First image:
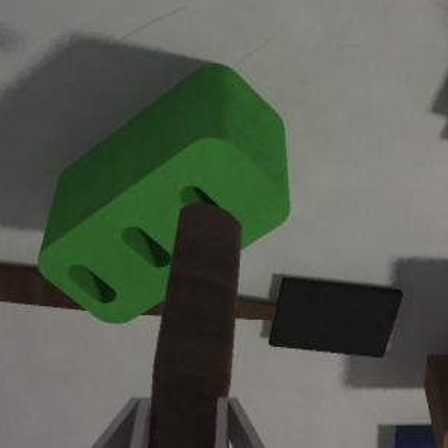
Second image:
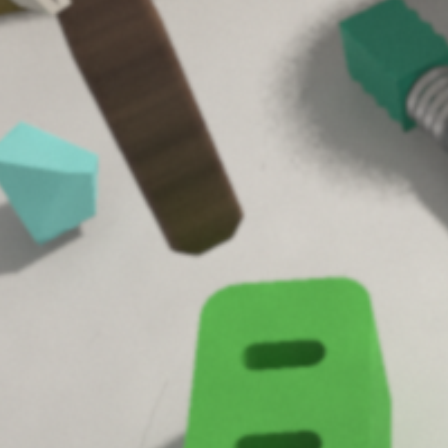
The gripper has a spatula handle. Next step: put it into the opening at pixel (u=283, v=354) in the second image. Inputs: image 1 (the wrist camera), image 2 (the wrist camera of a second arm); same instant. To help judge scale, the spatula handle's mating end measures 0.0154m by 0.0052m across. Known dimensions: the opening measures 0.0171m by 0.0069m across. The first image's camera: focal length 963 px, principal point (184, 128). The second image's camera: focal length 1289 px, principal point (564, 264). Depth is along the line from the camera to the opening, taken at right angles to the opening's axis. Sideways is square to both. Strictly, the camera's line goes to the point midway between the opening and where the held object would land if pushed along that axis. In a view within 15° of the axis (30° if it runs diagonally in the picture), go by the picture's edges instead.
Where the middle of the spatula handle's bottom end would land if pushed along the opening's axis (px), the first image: (214, 158)
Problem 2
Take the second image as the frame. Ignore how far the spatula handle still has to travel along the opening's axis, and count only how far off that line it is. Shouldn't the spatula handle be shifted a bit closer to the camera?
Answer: Yes
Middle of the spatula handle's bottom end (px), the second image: (212, 242)
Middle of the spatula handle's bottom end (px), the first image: (212, 210)
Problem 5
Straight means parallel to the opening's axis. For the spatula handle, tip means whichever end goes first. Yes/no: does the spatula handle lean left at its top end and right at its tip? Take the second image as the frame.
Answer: yes
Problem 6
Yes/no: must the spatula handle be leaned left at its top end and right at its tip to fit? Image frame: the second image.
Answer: no
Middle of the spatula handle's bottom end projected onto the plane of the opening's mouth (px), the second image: (235, 308)
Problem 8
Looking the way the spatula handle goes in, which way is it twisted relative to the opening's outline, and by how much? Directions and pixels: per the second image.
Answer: Counterclockwise, 29.1°
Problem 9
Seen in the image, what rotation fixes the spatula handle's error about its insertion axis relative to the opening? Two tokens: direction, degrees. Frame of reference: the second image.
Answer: clockwise 29.1
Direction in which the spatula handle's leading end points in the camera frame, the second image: [0.07, 0.61, 0.79]
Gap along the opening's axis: 21 mm
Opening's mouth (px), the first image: (204, 207)
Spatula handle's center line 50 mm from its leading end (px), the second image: (123, 50)
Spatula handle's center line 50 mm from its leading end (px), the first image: (193, 363)
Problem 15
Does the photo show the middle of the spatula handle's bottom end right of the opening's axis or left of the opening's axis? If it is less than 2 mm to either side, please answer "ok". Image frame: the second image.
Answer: Left
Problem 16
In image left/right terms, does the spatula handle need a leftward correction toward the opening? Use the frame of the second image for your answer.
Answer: No
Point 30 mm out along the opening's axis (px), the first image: (200, 286)
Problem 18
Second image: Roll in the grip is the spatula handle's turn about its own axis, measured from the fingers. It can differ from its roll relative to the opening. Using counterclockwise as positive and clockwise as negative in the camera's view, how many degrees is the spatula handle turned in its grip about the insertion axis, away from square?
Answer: -22.0°
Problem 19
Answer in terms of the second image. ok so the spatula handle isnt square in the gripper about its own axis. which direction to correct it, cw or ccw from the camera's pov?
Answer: ccw
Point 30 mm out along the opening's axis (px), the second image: (253, 261)
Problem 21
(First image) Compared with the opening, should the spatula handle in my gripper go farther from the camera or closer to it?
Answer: It should go farther from the camera.
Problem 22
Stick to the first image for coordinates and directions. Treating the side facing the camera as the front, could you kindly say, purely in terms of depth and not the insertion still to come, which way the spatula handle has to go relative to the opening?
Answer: Toward the back
